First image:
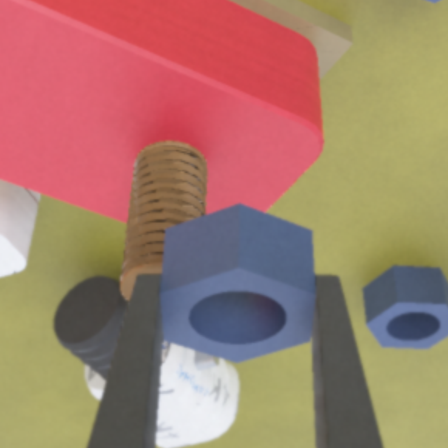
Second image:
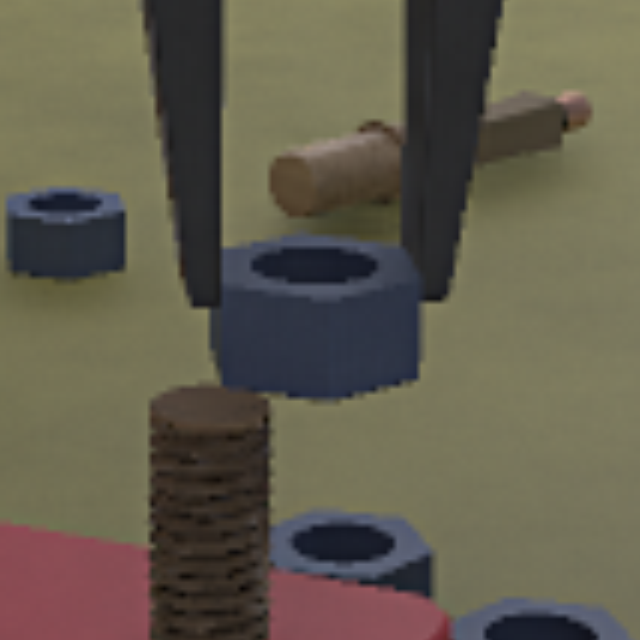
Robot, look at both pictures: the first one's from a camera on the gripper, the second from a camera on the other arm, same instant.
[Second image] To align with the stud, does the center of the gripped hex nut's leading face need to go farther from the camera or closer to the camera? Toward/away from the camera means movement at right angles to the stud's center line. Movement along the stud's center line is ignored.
Closer
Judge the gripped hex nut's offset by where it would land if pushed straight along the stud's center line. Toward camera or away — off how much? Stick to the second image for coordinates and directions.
11 mm away from the camera.
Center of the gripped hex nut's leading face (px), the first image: x=238, y=252
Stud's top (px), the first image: x=160, y=290
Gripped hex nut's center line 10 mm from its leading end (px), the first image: x=237, y=317
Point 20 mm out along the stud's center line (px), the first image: x=149, y=424
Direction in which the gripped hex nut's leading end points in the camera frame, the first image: [-0.02, -0.70, 0.71]
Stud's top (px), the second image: x=210, y=403
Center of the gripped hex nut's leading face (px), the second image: x=313, y=365
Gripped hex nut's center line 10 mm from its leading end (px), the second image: x=314, y=267
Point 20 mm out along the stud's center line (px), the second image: x=211, y=196
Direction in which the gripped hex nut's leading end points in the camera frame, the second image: [-0.02, 0.96, 0.26]
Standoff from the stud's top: 0.0 cm
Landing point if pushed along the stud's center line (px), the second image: x=313, y=367
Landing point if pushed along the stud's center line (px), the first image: x=238, y=251
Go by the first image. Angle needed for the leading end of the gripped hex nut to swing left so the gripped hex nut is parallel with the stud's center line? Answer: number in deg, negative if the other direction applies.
0
